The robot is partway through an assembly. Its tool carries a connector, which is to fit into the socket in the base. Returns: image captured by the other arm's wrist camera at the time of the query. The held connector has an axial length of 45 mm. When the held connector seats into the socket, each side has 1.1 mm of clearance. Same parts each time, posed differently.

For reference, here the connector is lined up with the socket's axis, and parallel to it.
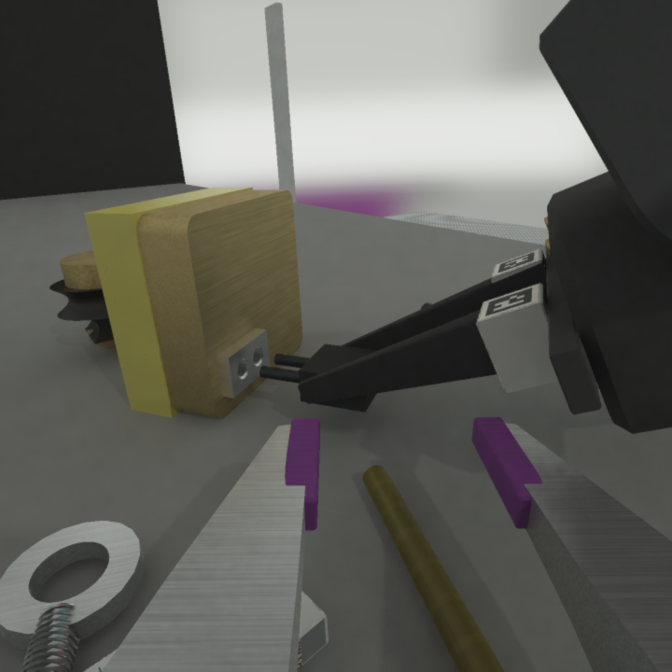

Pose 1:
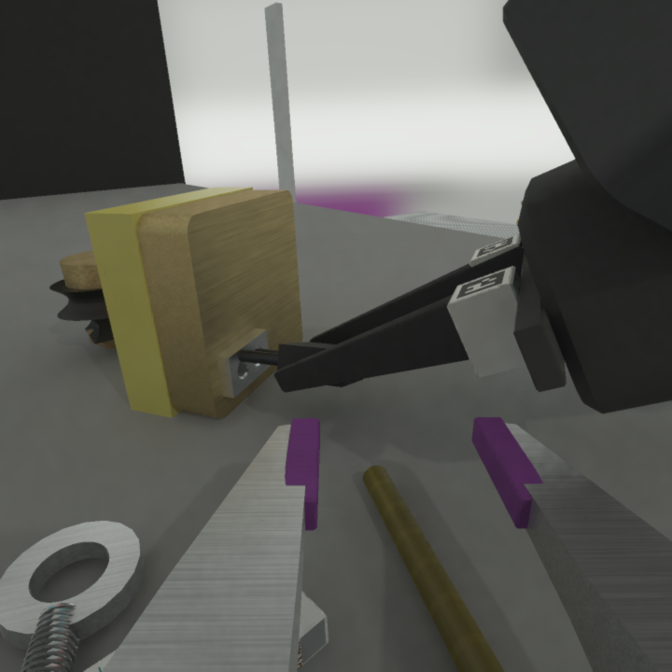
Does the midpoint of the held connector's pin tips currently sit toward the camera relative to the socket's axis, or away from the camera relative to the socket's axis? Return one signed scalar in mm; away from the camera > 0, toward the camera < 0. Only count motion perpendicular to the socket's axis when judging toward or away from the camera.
-4.8

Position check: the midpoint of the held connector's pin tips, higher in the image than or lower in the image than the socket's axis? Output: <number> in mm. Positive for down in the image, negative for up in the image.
-2.9

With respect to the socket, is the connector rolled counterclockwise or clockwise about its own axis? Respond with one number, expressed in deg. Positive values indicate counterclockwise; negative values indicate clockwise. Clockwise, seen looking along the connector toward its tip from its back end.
-21.2
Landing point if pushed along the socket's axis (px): (246, 354)

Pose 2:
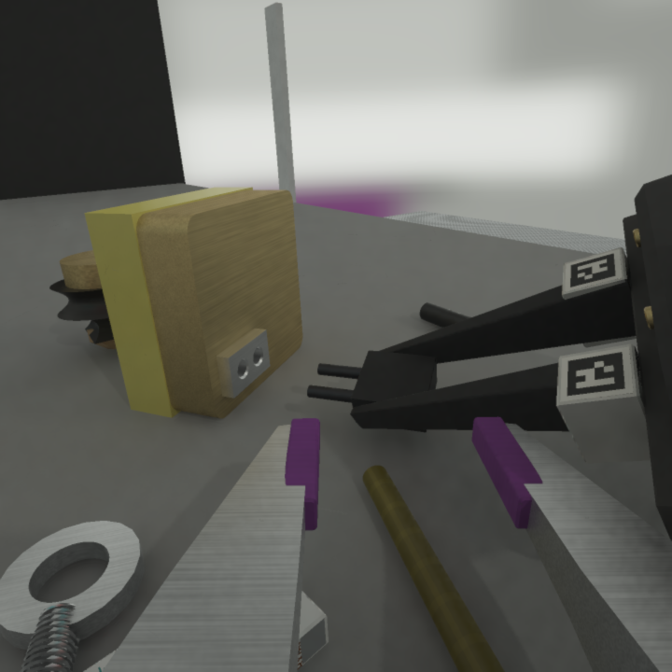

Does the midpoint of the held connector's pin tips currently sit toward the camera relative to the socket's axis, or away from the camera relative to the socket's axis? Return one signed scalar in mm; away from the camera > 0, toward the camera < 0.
-2.0

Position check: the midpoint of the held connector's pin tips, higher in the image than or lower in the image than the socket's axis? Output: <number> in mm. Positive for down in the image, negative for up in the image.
+3.1

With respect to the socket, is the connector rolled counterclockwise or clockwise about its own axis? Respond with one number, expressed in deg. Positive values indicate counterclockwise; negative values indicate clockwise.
+18.0
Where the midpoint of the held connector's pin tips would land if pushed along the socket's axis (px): (247, 369)

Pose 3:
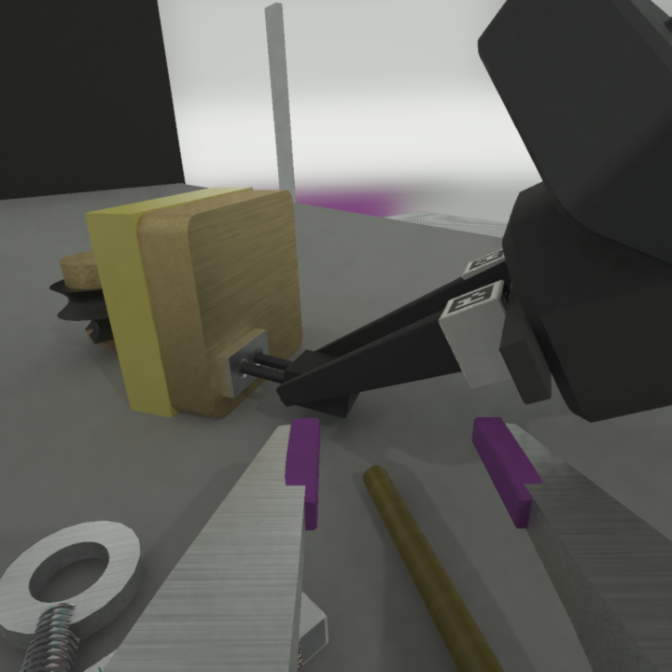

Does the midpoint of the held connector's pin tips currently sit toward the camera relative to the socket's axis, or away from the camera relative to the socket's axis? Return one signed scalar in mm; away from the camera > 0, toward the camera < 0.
-3.2

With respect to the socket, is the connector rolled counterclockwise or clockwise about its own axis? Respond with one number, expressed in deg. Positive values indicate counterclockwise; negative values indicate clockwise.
-7.3
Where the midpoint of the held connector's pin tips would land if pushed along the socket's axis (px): (247, 361)

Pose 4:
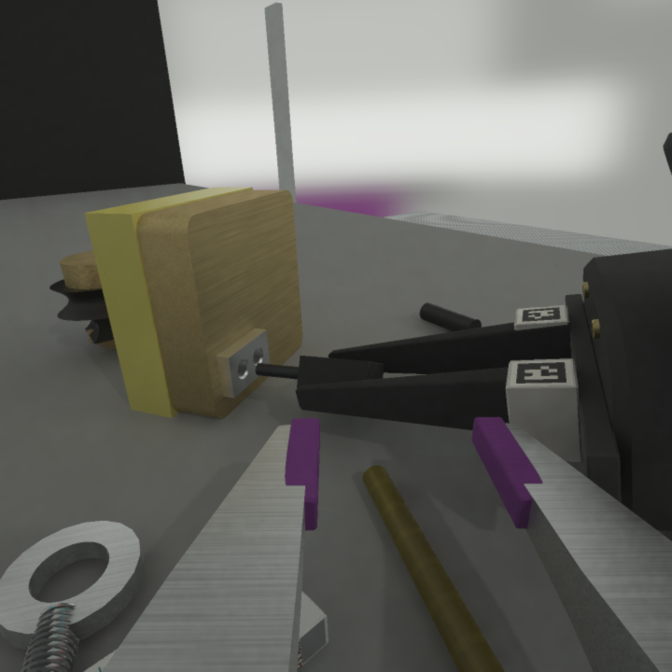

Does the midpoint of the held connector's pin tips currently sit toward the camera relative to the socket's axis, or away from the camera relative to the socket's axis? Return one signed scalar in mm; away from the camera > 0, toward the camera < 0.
-5.3

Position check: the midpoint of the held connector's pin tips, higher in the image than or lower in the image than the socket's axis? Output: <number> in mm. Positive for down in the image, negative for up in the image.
+2.1

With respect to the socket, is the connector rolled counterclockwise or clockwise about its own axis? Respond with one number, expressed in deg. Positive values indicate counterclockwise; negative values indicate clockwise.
-28.0
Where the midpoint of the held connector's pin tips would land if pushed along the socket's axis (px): (243, 366)
